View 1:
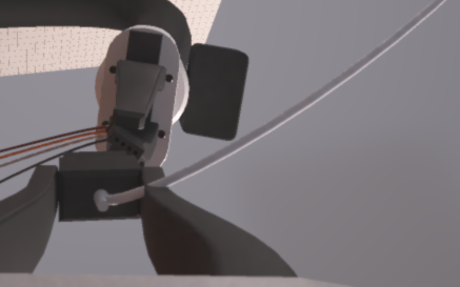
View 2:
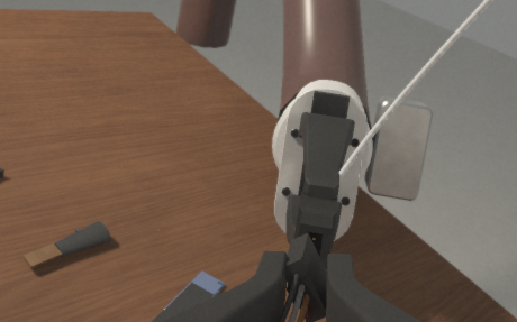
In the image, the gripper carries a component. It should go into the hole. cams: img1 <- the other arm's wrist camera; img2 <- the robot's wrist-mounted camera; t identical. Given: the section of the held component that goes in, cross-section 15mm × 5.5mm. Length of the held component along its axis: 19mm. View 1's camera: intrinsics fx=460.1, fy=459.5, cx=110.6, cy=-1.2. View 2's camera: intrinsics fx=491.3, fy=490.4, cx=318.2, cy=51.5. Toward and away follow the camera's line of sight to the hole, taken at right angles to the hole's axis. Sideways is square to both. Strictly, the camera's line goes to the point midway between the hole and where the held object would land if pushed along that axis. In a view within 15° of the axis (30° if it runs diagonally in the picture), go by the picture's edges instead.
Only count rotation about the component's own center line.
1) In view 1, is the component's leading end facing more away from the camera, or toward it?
toward
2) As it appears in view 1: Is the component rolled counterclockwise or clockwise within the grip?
clockwise
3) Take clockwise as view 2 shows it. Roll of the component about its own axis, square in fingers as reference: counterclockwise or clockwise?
counterclockwise
